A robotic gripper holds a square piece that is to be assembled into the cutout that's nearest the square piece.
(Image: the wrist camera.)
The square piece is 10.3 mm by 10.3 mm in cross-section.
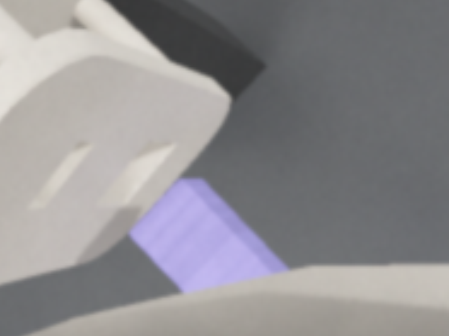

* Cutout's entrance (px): [136, 175]
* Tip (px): [164, 203]
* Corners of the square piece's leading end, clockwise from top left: [179, 176], [200, 177], [151, 228], [127, 232]
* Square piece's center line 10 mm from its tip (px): [213, 255]
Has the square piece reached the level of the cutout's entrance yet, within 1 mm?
No
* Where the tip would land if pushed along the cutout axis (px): [135, 175]
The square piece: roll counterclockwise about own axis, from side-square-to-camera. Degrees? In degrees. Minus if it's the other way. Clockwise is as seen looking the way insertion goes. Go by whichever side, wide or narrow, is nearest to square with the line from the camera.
+13
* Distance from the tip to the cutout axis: 0.1 mm
